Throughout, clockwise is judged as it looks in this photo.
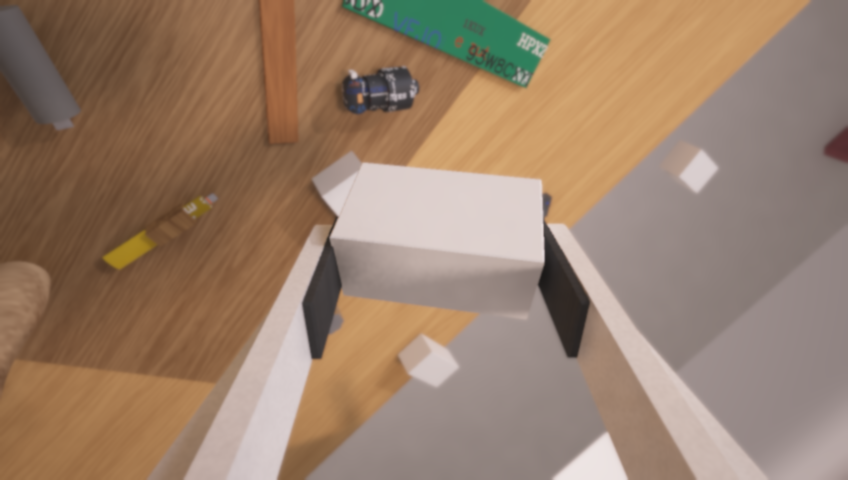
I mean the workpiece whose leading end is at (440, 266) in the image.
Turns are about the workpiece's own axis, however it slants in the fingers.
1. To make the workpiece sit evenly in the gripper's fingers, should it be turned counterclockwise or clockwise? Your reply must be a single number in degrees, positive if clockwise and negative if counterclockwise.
-10

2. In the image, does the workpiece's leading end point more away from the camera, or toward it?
away
